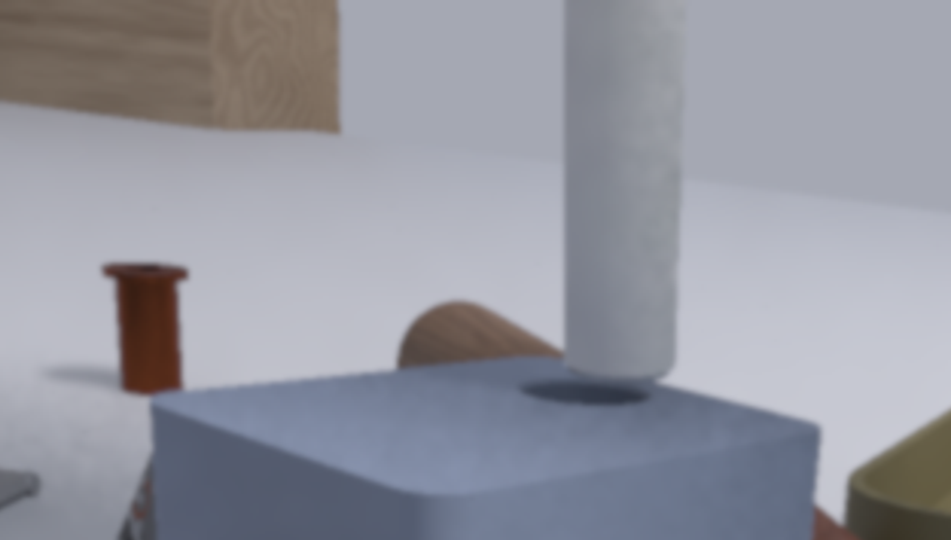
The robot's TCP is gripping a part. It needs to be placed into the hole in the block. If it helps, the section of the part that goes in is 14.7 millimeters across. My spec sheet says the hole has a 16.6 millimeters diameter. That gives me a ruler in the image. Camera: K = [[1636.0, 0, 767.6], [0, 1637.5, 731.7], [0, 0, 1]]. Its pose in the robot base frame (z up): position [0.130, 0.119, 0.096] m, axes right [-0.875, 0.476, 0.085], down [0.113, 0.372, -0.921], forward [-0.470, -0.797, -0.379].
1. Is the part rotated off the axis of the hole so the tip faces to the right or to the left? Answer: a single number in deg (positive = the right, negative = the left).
+2
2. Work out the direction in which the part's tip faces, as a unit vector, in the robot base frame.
[-0.06, -0.04, -1.00]
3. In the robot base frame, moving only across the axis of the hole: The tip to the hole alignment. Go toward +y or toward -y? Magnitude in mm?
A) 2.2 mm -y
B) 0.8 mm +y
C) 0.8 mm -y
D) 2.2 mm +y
A
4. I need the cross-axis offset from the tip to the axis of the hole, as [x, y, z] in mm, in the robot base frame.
[4.0, -2.2, 0.0]
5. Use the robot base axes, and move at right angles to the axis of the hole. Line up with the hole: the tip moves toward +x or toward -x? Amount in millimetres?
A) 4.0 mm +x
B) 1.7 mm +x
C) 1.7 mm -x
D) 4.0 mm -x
A
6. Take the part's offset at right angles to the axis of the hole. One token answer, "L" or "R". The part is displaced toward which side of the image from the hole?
R
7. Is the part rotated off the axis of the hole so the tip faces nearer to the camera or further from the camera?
further
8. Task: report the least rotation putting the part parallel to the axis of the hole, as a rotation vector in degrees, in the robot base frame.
[2, -3, 0]
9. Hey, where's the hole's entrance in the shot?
(584, 391)
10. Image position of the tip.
(619, 370)
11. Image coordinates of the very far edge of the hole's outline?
(585, 379)
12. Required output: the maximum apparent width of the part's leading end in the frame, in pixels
100 px
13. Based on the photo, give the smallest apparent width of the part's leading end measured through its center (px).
25 px
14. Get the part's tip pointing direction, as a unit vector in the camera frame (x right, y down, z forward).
[-0.05, 0.90, 0.44]
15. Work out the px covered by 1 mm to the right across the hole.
7.6
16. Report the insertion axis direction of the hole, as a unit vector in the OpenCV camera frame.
[-0.08, 0.92, 0.38]
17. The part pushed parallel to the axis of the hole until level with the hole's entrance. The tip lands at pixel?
(618, 394)
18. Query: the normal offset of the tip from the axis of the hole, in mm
4.5 mm
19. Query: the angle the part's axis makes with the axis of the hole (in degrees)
4°
